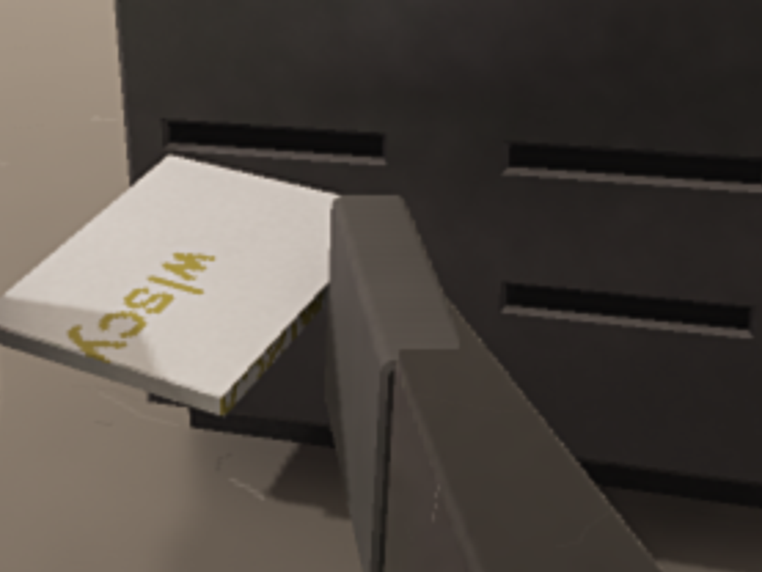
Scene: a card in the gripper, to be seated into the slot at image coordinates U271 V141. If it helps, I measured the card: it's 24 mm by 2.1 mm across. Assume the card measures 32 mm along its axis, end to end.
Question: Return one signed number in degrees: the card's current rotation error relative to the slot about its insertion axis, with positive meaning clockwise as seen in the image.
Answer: 4
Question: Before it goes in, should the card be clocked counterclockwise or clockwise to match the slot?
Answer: counterclockwise
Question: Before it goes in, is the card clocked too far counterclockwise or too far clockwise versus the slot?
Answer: clockwise
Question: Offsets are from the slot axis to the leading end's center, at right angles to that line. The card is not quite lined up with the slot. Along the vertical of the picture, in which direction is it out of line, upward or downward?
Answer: Upward
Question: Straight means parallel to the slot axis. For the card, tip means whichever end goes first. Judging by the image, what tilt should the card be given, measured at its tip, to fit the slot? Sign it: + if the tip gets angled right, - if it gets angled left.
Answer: -9°
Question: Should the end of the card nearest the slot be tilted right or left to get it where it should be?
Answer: left
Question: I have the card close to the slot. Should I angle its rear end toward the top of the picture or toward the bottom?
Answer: Top
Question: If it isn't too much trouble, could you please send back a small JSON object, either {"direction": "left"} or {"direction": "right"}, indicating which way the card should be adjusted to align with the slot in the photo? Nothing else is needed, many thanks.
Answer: {"direction": "left"}
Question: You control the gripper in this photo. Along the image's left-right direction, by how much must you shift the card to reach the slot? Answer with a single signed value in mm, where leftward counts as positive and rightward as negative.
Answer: +7.6 mm
